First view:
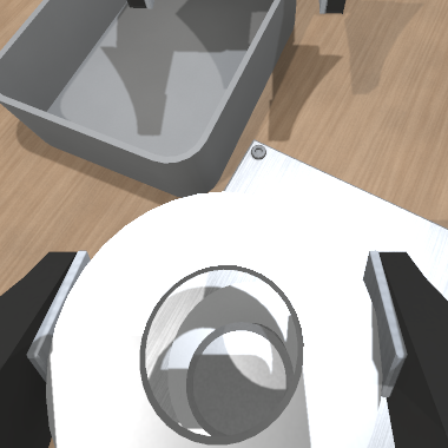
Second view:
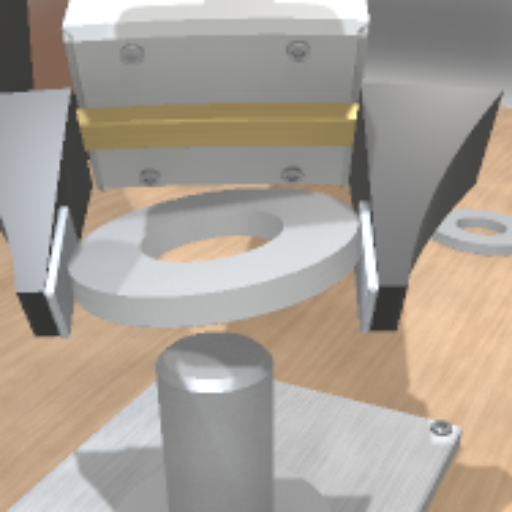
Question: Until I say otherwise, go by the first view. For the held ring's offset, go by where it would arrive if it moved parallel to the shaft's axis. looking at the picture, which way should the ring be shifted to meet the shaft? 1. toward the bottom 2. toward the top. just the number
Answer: 1
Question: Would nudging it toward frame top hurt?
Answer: Yes
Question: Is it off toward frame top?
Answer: Yes
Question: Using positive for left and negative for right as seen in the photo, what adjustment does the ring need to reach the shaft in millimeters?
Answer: -1.5 mm
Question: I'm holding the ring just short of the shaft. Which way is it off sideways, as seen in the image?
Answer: Left.
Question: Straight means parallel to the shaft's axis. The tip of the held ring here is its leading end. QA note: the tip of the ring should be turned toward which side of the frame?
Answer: Right
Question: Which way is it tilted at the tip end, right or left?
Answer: left
